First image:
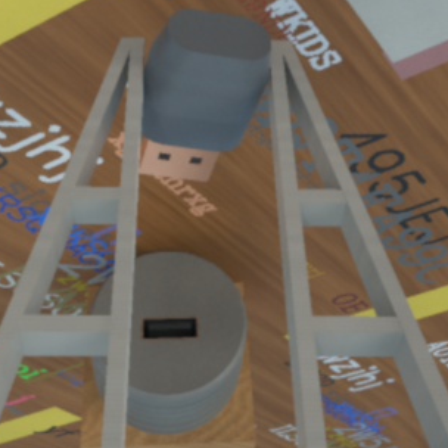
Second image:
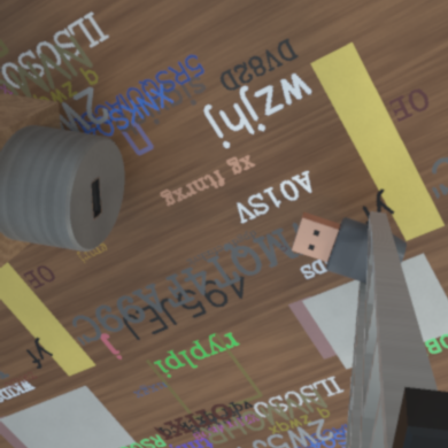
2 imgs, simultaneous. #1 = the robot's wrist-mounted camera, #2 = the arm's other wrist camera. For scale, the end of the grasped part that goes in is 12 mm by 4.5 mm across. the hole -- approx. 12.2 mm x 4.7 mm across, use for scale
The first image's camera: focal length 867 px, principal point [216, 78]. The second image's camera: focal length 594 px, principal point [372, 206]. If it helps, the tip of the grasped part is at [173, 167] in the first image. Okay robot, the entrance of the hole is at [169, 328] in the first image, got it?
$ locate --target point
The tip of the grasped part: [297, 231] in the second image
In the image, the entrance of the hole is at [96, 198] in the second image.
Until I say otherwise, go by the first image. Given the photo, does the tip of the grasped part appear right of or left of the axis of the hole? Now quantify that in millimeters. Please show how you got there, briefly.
Tip at [173, 167], hole at [169, 328]
Gap along the axis ≈ 62.9 mm
Pushed straight in, it lands at [169, 328]
Its miss has a component of 0.4 px left
Scale that way ≈ 4.44 px/mm
Offset = 0.4 / 4.44 = 0.1 mm
=> 0.1 mm left
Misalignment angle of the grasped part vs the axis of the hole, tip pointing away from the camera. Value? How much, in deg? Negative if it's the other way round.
-1
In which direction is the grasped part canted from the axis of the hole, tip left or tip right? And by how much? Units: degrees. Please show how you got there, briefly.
Tip at [173, 167]
30 mm back along its center line: [215, 48]
If it were straight, that would be at [175, 48]
The difference has a component of 39.2 px right
At about 6.9 px/mm, that's 39.2 / 6.9 = 5.7 mm
Its back end leans asin(5.7 / 30) = 11° that way, so its tip points left
=> 11° left
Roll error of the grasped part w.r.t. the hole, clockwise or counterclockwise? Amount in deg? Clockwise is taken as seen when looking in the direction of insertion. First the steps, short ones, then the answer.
Across its tip, its midline runs from [138, 163] to [207, 171]
Matched to the hole, that would run from [138, 164] to [207, 170]
So it's rolled about 2° clockwise
=> 2° clockwise
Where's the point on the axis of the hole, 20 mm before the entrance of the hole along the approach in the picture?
[170, 286]
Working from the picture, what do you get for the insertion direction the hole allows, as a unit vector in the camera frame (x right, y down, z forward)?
[-0.05, 0.65, 0.76]
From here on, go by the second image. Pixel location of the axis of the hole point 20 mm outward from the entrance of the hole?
[160, 208]
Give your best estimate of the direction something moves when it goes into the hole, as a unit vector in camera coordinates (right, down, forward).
[-0.99, -0.16, 0.00]
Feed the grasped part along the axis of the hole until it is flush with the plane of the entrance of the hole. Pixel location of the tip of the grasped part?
[96, 198]
